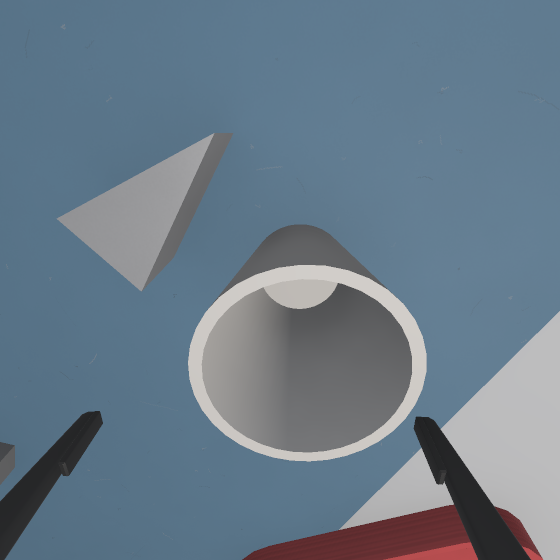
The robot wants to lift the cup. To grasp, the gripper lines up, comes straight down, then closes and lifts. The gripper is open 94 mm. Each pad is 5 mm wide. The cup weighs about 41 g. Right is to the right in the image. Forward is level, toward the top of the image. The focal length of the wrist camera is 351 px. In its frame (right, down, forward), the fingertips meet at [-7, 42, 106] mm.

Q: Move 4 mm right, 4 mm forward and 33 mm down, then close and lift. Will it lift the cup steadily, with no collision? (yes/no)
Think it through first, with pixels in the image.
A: Open fingertips: [154, 344] and [399, 346]
Their height above the table: 35 mm
Way in: clear.
The fingers overlap it by 41 mm from their tips.
They meet a corner or a slope.
That's too steep for friction to hold.
Answer: no

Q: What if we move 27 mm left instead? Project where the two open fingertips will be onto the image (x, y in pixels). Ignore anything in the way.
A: [14, 414] and [321, 419]
